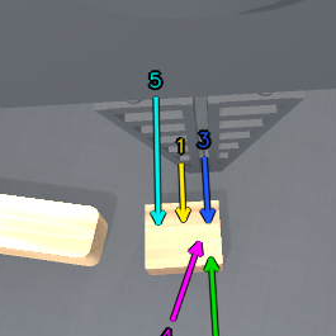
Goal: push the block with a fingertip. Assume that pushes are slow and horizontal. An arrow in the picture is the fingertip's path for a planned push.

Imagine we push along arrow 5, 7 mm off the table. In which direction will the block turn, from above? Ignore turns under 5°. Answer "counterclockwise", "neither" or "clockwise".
counterclockwise
